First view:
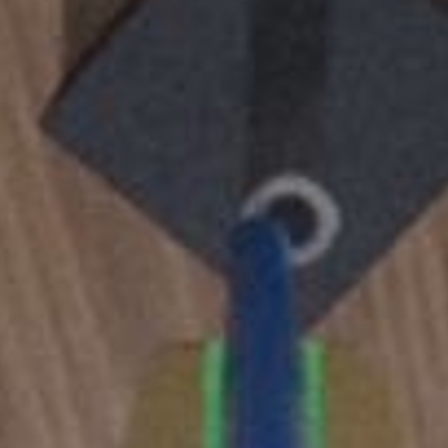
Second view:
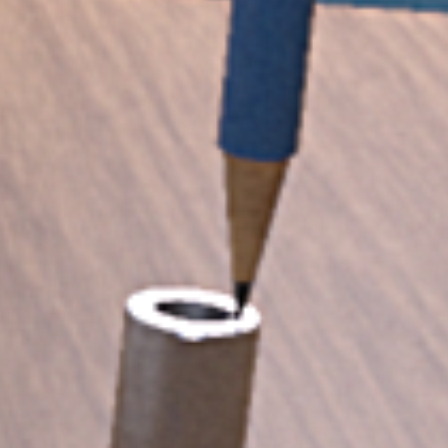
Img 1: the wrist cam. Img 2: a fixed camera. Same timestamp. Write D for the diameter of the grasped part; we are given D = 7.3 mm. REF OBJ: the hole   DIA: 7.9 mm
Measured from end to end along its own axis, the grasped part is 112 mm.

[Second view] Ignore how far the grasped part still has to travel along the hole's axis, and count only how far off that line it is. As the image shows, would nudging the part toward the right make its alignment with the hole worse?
Yes
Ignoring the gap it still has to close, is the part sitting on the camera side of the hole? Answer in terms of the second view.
Yes
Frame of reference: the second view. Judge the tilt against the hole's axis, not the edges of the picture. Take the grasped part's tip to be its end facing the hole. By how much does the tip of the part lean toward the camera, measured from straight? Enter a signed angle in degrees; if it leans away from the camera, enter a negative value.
-6°
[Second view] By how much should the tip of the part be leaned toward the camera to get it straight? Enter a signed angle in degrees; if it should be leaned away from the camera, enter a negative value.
6°
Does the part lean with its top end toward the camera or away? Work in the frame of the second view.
toward
